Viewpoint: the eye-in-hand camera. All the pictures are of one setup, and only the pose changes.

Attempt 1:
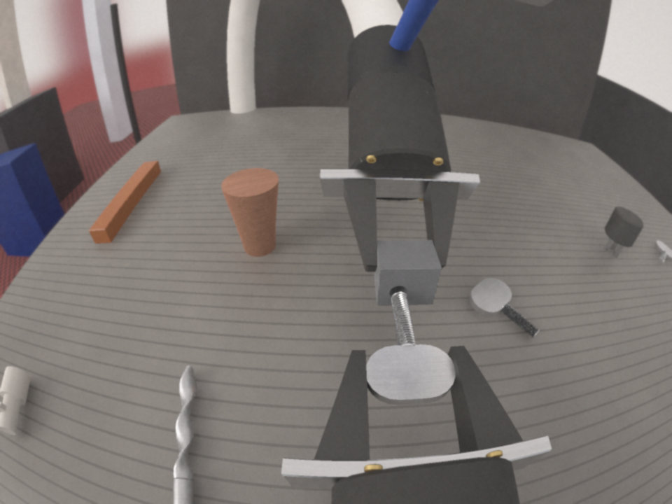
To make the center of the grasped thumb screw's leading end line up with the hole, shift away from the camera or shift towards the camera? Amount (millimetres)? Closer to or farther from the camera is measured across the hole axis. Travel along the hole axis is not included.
0.0 mm
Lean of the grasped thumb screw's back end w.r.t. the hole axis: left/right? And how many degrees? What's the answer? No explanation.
0°
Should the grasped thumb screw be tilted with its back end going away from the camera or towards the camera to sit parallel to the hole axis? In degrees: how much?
0°
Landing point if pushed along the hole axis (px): (398, 292)

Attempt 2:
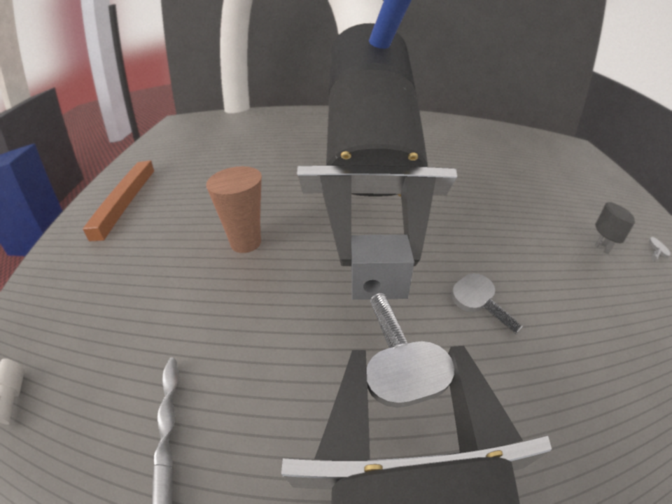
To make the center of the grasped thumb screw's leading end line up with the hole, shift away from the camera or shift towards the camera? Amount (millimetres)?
0.6 mm towards
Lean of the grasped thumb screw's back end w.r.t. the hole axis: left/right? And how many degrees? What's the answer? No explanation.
14° right
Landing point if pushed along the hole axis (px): (376, 286)

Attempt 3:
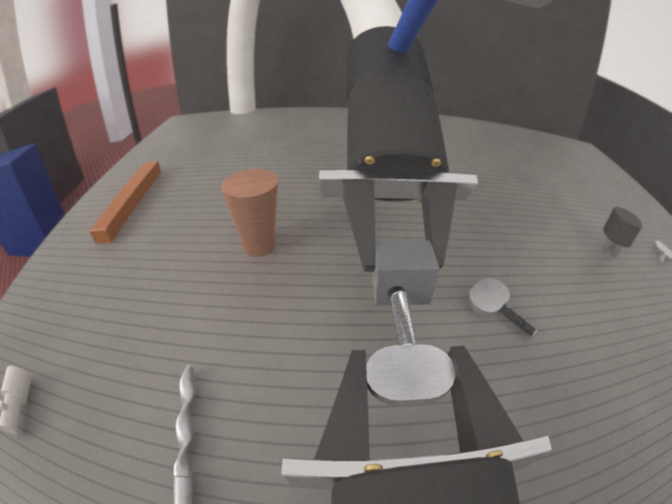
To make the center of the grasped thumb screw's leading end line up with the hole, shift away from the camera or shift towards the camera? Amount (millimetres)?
1.5 mm away
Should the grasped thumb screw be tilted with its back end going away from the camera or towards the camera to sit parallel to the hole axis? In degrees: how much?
1° towards
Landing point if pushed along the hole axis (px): (398, 289)

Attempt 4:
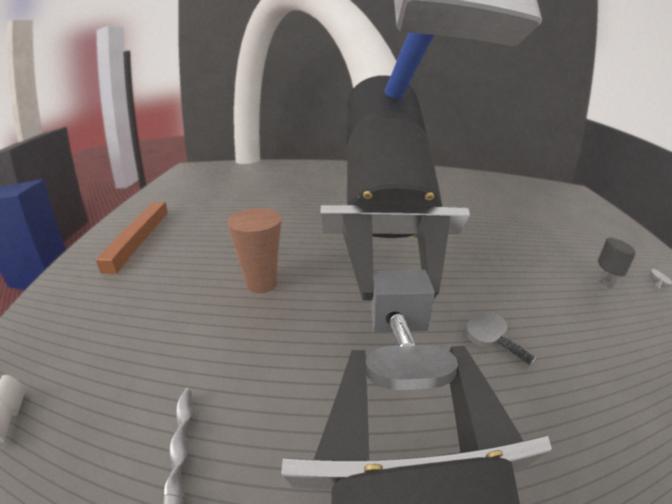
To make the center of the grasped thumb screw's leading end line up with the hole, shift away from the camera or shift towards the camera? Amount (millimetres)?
1.0 mm towards
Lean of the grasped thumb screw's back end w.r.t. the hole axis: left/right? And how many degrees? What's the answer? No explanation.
3° right
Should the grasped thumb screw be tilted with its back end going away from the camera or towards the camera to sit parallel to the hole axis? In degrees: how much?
15° away
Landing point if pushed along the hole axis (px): (397, 319)

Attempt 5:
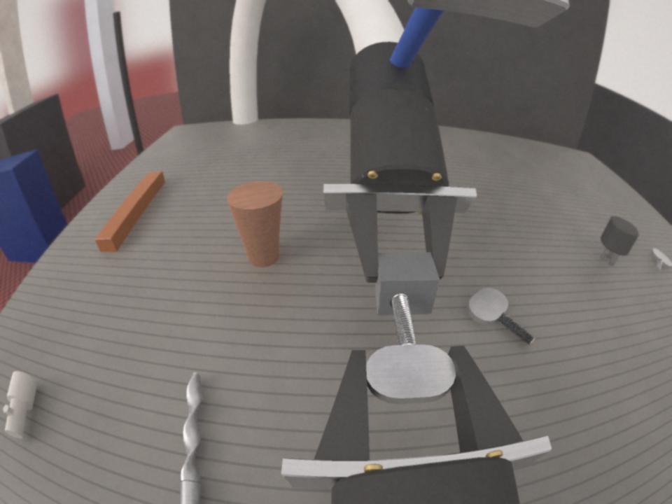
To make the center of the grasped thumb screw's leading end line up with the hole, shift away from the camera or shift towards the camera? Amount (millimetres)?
7.2 mm away
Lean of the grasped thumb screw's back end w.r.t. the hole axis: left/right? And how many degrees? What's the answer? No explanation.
1° left
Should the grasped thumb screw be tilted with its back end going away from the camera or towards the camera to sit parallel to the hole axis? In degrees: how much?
1° away
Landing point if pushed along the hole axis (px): (398, 291)

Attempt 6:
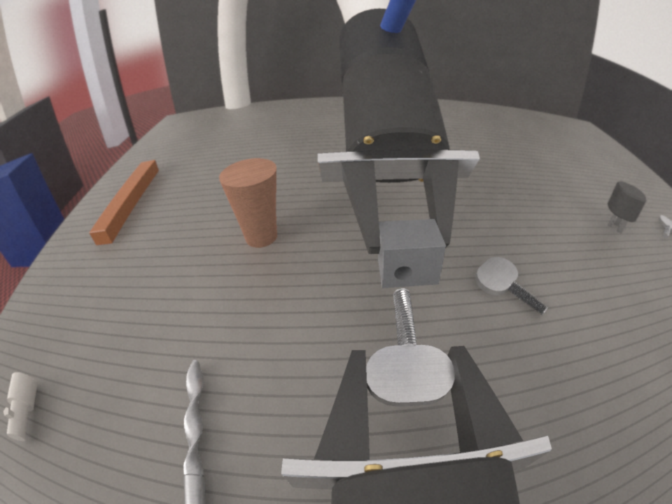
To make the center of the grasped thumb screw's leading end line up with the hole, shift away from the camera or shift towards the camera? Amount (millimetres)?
5.2 mm towards
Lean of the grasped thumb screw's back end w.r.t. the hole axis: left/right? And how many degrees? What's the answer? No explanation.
3° left
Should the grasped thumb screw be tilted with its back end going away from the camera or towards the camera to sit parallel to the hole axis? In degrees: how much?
3° towards
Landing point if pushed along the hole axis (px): (399, 282)

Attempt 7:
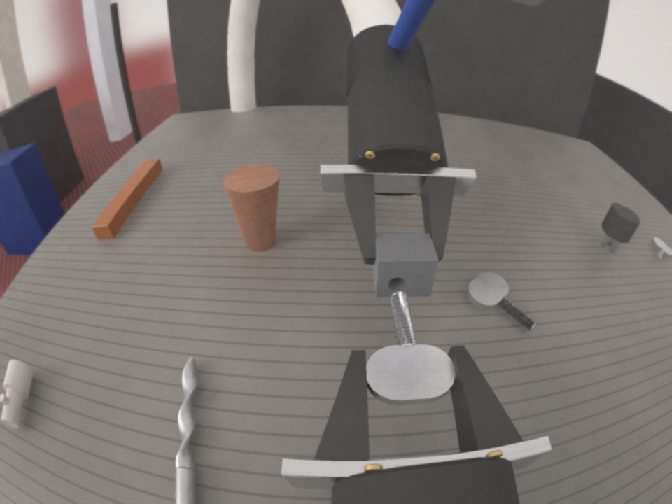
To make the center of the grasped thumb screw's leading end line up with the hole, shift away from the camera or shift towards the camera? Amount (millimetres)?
0.0 mm
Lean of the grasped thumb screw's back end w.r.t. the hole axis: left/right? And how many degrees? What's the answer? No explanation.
0°
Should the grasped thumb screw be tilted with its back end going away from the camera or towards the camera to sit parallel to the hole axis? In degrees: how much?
0°
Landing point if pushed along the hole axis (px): (396, 284)

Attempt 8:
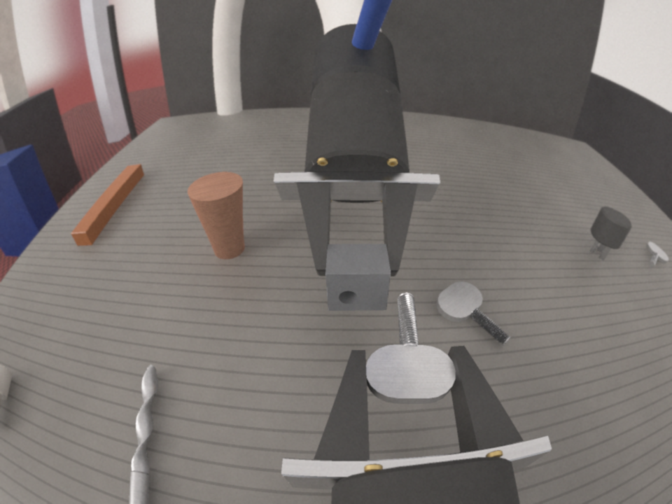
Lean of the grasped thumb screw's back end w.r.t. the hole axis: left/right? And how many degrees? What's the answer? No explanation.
4° left
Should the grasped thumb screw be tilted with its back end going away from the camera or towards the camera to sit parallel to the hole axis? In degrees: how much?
2° away
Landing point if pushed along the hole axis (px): (405, 297)
